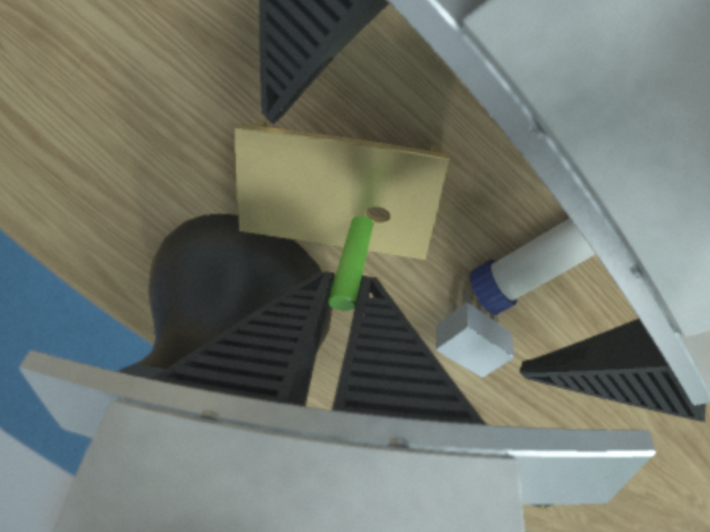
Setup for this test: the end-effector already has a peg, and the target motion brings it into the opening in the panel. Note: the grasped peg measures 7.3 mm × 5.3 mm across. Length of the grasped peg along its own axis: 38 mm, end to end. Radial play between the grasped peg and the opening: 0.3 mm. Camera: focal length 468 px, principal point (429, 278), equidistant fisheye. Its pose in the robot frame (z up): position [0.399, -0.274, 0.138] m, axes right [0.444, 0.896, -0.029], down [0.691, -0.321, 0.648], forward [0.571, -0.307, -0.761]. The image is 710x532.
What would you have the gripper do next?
Turn the peg 4° clockwise, as seen from its rear end. Move the peg 4 mm right and 3 mm towards the camera. Then push it straight in.
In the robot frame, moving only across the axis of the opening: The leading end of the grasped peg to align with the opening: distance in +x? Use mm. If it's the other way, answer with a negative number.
0
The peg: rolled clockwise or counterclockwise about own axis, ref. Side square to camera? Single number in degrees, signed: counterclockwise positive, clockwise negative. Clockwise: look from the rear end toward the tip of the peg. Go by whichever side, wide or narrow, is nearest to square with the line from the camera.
10
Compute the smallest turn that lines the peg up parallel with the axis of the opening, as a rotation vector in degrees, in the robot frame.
[0, 0, 0]
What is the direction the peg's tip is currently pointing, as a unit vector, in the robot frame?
[0.00, 0.00, -1.00]
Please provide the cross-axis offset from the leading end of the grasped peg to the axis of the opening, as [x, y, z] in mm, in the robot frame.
[0.4, 5.2, 0.0]
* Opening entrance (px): (377, 215)
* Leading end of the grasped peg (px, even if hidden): (362, 222)
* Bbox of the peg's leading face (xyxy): [352, 216, 372, 228]
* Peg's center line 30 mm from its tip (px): (346, 285)
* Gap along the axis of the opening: 1 mm
